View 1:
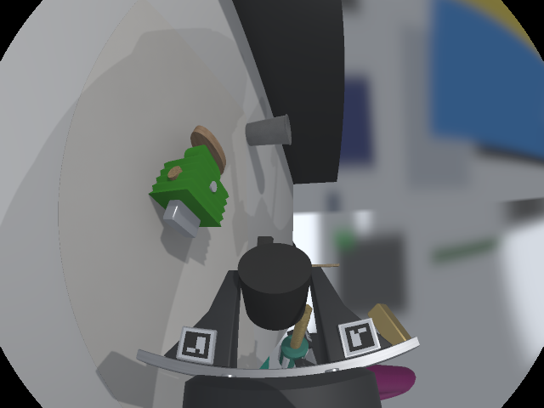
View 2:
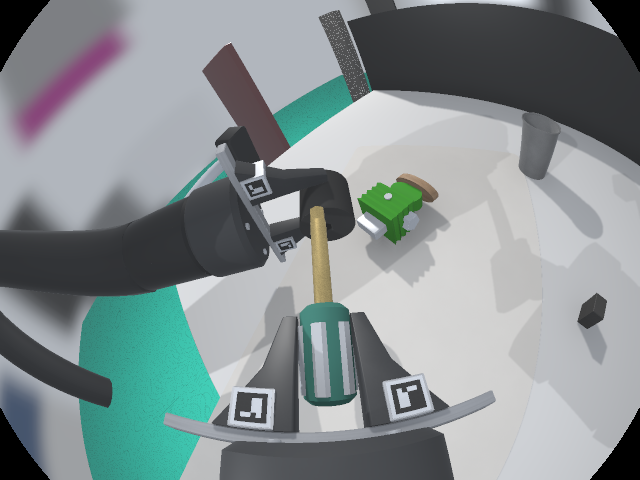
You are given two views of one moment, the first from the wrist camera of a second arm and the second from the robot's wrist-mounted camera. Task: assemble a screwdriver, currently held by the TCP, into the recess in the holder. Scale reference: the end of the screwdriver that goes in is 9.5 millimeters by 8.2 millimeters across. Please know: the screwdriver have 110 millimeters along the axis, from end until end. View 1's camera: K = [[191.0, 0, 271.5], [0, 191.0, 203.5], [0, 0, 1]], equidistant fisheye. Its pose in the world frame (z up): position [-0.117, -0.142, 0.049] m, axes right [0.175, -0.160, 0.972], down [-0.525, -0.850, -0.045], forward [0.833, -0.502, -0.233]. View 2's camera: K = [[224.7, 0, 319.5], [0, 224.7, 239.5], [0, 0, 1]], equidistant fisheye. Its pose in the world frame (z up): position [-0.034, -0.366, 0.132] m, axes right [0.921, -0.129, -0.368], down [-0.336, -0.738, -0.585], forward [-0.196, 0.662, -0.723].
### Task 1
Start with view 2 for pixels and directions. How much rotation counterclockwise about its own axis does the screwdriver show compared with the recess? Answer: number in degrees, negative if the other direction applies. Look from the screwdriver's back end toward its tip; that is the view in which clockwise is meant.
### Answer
-3
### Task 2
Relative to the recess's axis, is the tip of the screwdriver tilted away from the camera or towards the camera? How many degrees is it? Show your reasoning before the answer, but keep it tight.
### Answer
If it were straight, the screwdriver would be seen about 49° from end-on
It's seen about 52° from end-on
Its back end leans 52 - 49 = 3° away from the camera, so its tip points towards the camera
Answer: towards, 3°
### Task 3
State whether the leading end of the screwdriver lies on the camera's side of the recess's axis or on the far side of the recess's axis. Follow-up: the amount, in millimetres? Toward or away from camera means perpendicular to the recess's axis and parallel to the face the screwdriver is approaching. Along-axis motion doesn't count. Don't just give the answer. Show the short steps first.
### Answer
View 2: tip at x=317, y=209, recess at x=325, y=228
View 1: tip at x=305, y=308, recess at x=272, y=307
Let g be the gap along the axis, d the offset away from view 2's camera, and s the offset to the right in view 2
s ≈ -4.4 mm
In view 2 it looks -12.1 mm out along the axis: 0.81 g + 0.58 d + 0.01 s = -12.1
In view 1 it looks 21.5 mm across the axis (right is positive): -0.99 d - 0.1 s = 21.5
Solving: g = 0.3 mm, d = -21.3 mm
Answer: camera's side, 21.3 mm
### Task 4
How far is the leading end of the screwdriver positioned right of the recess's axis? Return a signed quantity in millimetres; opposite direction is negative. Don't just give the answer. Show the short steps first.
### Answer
Tip at x=317, y=209, recess at x=325, y=228
Gap along the axis ≈ 0.3 mm
Pushed straight in, it lands at x=317, y=209
Its miss has a component of 6.5 px left
Scale that way ≈ 1.5 px/mm
Offset = 6.5 / 1.5 = 4.3 mm
Answer: -4.3
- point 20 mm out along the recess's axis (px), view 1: x=273, y=322
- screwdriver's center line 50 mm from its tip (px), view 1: x=296, y=339
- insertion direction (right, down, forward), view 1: [-0.02, -0.91, -0.42]
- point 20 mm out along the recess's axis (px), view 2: x=327, y=252
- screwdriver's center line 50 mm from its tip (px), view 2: x=322, y=285
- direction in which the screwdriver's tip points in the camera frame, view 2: [-0.06, -0.86, 0.51]
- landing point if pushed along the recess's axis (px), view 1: x=305, y=308
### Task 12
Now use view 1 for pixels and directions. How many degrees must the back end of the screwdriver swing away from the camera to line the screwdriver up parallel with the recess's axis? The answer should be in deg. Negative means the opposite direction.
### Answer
+1
